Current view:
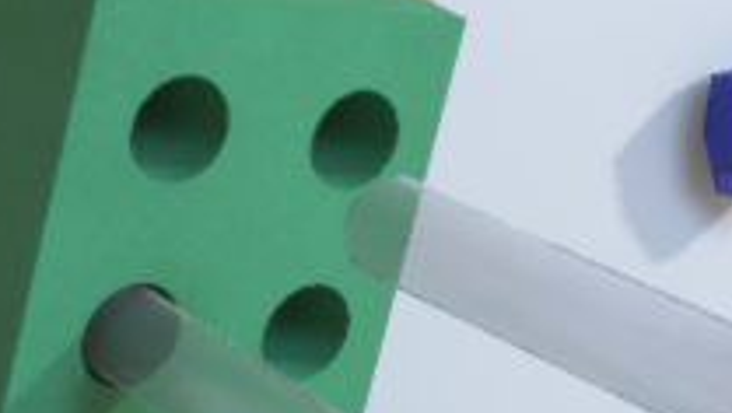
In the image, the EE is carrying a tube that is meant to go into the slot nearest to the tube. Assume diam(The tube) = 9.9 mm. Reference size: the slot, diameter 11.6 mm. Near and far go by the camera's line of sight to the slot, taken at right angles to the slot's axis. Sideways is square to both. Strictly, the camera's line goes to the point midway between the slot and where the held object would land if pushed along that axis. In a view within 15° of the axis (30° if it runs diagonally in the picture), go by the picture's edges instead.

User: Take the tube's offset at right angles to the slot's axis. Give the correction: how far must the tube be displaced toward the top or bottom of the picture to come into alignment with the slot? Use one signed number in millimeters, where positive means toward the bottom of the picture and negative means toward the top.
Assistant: +1.9 mm
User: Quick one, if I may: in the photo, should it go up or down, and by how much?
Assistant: Down, 1.9 mm
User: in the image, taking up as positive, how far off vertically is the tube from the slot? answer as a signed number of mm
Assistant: +1.9 mm
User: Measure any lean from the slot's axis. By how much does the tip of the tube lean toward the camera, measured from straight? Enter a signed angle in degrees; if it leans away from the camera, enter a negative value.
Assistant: -4°
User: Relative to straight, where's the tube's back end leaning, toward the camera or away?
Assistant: It's leaning toward the camera.
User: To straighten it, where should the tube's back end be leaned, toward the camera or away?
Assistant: It should be leaned away from the camera.
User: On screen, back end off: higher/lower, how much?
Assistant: Higher, 3°
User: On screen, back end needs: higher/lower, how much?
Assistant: Lower, 3°
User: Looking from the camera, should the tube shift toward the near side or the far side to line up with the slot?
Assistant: Near side
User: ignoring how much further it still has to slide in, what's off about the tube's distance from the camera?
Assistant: it's too far
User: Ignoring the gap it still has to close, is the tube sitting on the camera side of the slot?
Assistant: No
